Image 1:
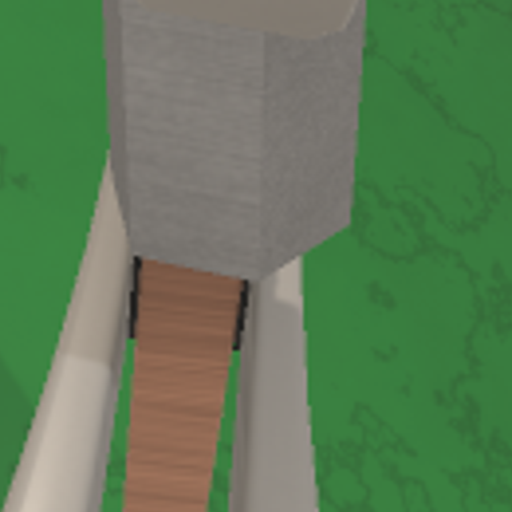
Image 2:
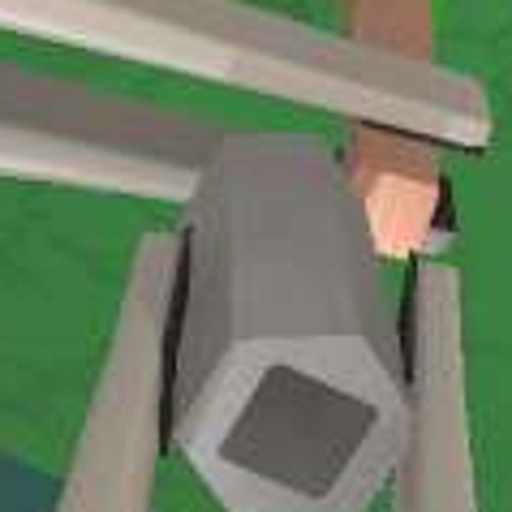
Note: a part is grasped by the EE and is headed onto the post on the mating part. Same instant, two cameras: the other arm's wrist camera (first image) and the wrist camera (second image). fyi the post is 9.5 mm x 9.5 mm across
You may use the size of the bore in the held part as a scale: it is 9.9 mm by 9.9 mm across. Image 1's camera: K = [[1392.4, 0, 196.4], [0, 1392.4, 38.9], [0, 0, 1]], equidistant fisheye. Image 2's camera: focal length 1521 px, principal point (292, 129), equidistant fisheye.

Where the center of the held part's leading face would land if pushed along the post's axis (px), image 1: (226, 214)
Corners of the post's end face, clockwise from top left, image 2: (357, 164), (441, 188), (415, 262), (332, 240)
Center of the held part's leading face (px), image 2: (273, 208)
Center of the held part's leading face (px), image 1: (228, 202)

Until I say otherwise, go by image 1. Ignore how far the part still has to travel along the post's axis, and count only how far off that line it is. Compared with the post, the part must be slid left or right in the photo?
Left

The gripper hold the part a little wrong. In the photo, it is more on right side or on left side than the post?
Right side
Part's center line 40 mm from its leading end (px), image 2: (293, 386)

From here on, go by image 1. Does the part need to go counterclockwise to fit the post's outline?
Yes
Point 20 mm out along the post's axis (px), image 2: (383, 304)
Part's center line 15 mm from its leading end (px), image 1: (229, 43)
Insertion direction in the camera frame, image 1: [-0.08, 0.78, 0.62]

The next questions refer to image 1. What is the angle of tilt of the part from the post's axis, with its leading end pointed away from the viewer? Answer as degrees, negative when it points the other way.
-6

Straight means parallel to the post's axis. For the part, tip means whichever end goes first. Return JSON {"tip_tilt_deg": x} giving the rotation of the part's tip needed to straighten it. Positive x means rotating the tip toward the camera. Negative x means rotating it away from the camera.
{"tip_tilt_deg": -6}
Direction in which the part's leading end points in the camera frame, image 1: [0.01, 0.84, 0.54]

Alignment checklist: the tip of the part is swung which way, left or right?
right

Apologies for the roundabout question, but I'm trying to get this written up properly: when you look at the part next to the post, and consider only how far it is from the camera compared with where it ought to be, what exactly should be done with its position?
Move it farther from the camera

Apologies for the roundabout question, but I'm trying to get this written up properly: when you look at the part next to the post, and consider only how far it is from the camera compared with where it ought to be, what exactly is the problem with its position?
It's too close to the camera
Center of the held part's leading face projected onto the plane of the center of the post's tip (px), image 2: (274, 202)
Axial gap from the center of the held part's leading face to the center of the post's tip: 1 mm
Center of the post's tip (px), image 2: (386, 214)
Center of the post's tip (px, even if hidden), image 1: (210, 112)

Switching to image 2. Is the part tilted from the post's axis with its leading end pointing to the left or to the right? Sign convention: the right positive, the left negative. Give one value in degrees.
-7

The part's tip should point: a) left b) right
b

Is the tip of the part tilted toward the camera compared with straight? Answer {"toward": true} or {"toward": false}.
{"toward": false}

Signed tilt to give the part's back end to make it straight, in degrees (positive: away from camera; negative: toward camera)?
+4°
